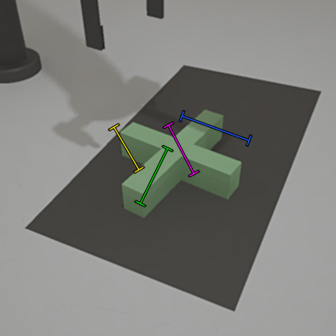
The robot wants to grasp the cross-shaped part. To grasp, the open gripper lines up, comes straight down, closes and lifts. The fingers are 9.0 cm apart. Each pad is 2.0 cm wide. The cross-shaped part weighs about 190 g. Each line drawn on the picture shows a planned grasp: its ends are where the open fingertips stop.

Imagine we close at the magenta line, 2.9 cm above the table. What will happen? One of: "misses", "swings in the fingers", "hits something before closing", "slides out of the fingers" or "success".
success
